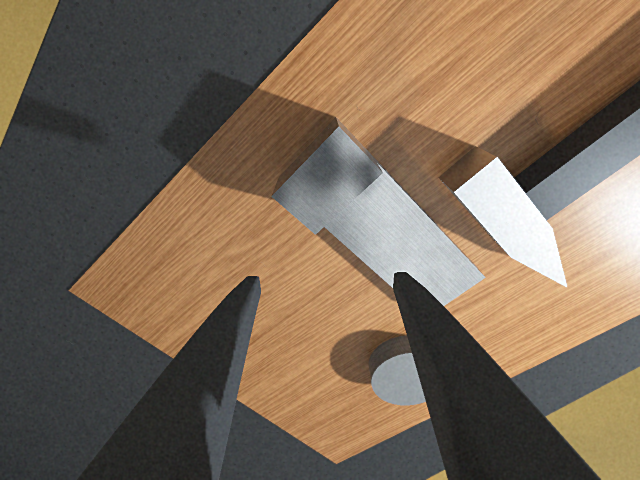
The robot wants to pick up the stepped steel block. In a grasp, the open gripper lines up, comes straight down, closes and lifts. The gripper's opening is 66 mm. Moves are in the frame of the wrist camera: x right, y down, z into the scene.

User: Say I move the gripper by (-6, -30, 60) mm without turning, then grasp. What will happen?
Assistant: It slips out as the fingers close.

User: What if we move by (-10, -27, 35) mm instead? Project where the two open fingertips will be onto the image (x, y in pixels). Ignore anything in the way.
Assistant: (254, 230) and (364, 227)

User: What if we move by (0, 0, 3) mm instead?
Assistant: (261, 283) and (391, 279)
